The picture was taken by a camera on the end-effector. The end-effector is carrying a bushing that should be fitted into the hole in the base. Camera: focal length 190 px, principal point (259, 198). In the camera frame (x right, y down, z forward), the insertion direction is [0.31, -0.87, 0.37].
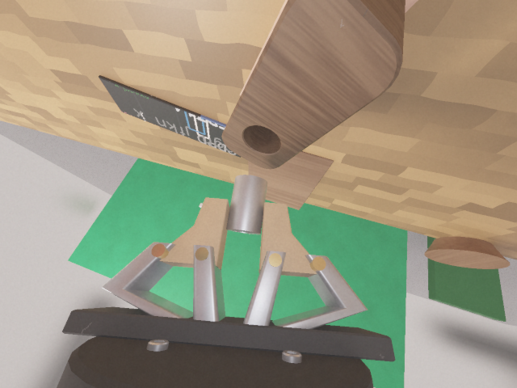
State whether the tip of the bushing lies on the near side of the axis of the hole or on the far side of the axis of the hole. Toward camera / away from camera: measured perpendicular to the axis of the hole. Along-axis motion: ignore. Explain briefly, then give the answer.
Leading end at (251, 180), hole at (261, 141)
Gap along the axis ≈ 12.6 mm
Pushed straight in, it lands at (259, 159)
Its miss has a component of 16.6 px to the far side
Scale that way ≈ 1.29 px/mm
Offset = 16.6 / 1.29 = 12.9 mm
=> far side

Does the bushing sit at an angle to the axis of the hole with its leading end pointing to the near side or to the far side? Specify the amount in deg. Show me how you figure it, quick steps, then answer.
If it were straight, the bushing would be seen about 64° from end-on
It's seen about 72° from end-on
Its back end leans 72 - 64 = 8° to the far side, so its leading end points to the near side
=> 8° to the near side

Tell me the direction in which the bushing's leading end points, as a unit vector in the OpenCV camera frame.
[0.14, -0.96, 0.23]

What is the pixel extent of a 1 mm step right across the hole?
2.4

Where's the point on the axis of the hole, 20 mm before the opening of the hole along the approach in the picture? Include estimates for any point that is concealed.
(245, 181)
